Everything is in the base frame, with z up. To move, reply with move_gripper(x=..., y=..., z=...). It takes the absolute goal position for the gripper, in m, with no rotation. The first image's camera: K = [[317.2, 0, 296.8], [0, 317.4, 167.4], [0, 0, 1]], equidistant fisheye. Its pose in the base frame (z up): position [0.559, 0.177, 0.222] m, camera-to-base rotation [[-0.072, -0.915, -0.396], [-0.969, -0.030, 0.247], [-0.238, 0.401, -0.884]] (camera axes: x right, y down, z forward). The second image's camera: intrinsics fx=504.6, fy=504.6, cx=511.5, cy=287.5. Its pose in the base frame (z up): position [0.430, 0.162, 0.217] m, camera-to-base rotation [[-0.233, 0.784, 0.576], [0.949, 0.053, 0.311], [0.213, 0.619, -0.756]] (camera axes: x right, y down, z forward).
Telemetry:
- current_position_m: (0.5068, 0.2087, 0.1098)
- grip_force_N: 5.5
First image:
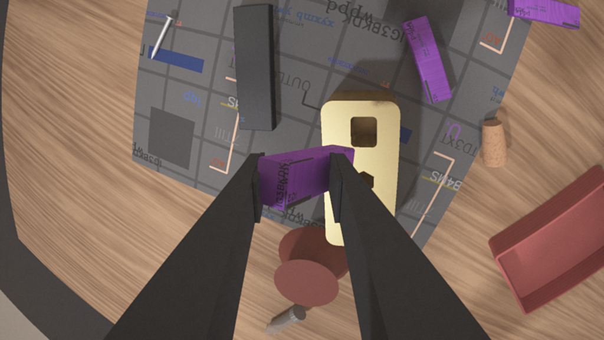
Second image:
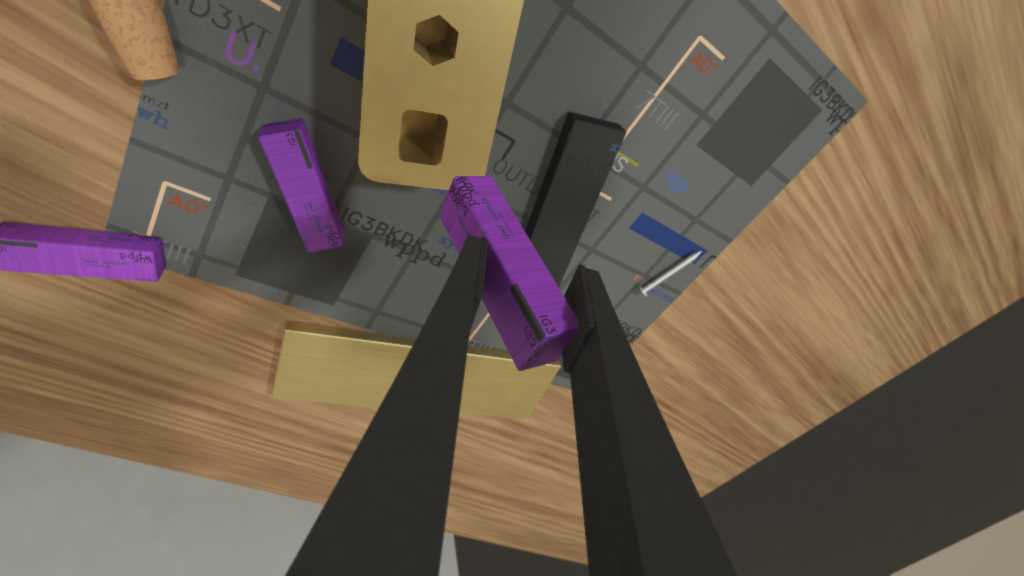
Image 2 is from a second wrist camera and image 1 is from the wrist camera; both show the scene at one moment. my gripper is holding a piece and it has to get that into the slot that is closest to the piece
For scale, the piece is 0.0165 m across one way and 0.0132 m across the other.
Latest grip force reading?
5.5 N
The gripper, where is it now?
(0.5068, 0.2087, 0.1098)
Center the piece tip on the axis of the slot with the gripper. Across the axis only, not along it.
move_gripper(x=0.5084, y=0.1997, z=0.1098)
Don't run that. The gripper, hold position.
move_gripper(x=0.5068, y=0.2087, z=0.1098)
